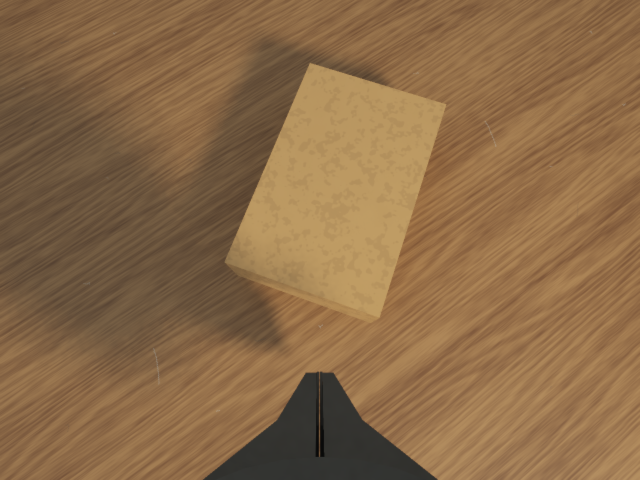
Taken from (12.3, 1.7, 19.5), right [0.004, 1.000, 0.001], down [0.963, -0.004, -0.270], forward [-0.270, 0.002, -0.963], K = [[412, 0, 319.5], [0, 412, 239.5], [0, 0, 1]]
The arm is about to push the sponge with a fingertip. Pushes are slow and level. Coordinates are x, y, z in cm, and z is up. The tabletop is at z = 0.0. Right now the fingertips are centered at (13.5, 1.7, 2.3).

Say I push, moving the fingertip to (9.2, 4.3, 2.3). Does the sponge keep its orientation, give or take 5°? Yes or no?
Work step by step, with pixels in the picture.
The push goes from (319, 388) to (381, 279).
In the picture, it goes mostly up.
The center of mass is at (340, 191). Projected to the push's height, it's at (340, 184).
The push's line passes right of the center of mass.
Pushing up, right of the center of mass, turns it counterclockwise.
Answer: No

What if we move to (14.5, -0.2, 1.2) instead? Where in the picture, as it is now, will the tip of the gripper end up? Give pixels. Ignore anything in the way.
(274, 411)

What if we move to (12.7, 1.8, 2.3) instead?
(322, 367)

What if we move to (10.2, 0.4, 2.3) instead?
(287, 302)
